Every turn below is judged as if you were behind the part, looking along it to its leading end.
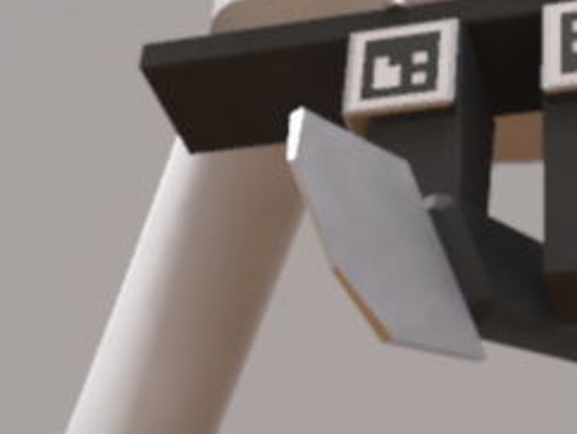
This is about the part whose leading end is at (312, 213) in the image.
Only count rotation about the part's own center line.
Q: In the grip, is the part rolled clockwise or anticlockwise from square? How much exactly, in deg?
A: 19° clockwise
